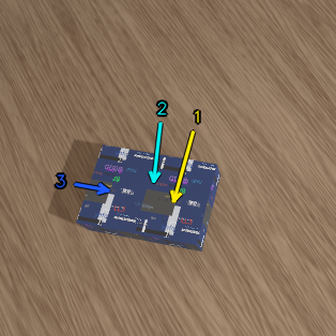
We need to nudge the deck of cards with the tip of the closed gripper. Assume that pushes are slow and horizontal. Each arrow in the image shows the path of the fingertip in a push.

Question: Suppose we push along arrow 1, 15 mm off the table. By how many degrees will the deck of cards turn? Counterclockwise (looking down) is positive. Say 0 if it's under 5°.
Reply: -31

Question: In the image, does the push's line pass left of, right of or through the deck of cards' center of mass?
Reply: Right of it

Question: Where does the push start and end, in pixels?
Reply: From [193, 132] to [173, 200]
